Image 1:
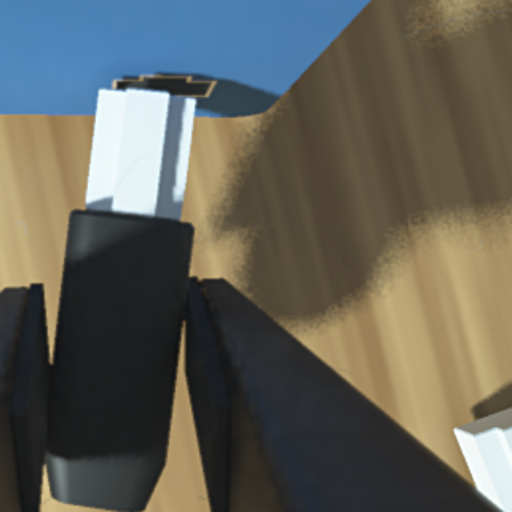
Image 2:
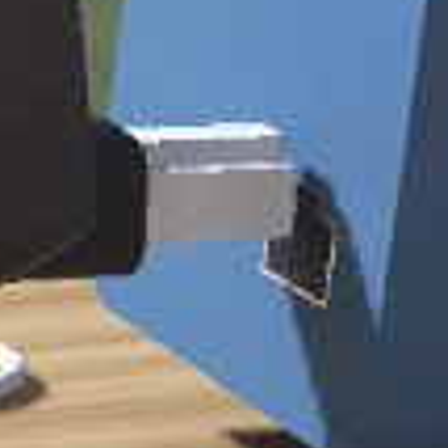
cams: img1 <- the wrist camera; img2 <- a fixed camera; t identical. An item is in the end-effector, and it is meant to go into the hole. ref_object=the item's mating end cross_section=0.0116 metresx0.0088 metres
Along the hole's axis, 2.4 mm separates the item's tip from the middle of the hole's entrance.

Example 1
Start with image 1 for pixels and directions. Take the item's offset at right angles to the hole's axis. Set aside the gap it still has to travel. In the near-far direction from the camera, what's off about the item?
It's too near the camera.
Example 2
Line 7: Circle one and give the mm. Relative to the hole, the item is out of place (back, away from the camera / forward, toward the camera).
Forward, toward the camera, 5 mm
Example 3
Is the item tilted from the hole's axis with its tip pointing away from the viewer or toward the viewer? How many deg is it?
5° toward
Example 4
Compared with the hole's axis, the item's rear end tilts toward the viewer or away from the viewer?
Away
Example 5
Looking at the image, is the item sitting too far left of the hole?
Yes
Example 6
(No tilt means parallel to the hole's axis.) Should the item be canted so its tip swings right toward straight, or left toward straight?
Left
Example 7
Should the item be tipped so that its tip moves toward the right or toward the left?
Its tip should move toward the left.
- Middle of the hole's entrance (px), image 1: (162, 88)
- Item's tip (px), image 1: (146, 96)
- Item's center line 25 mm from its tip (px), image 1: (122, 295)
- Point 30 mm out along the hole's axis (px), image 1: (158, 317)
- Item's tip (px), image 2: (272, 187)
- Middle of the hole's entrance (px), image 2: (299, 248)
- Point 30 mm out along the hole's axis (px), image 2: (6, 244)
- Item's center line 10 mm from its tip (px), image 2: (172, 192)
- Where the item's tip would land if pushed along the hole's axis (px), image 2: (295, 187)
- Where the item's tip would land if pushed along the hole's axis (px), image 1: (146, 77)
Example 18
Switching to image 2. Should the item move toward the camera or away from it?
toward
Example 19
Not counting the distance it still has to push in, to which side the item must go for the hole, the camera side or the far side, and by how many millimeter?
To the camera side, 1 mm.
